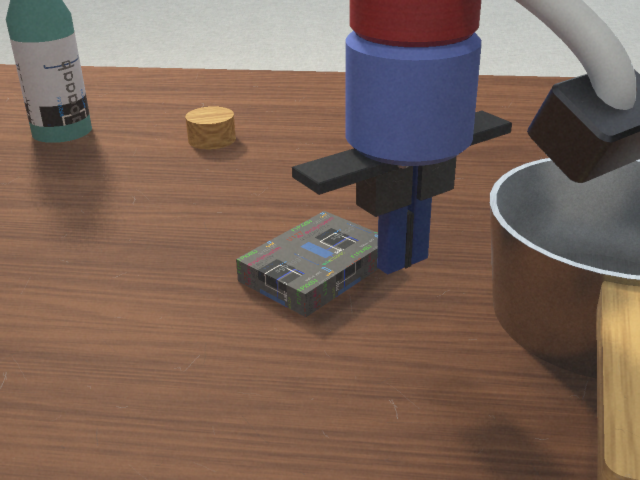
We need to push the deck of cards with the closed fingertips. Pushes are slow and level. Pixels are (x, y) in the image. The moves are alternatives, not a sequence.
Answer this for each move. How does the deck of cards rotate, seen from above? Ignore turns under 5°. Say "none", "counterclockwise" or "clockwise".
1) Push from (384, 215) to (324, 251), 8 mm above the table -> none
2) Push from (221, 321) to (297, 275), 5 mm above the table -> none
